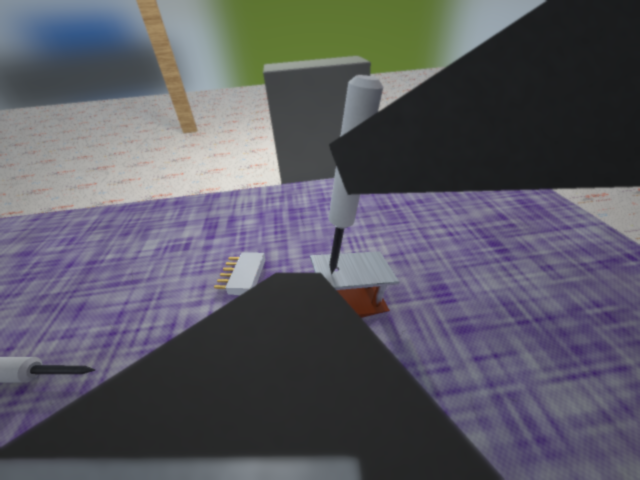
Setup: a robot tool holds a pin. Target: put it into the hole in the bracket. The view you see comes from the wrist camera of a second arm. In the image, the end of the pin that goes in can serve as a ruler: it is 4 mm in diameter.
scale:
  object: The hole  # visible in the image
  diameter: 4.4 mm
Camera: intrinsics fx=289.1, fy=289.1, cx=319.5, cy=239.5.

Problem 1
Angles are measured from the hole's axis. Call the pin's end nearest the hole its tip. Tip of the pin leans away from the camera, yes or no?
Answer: Yes
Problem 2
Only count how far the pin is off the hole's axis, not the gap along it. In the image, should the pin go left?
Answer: No
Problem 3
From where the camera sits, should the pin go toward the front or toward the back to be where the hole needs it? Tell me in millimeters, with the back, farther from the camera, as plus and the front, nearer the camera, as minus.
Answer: +4.8 mm
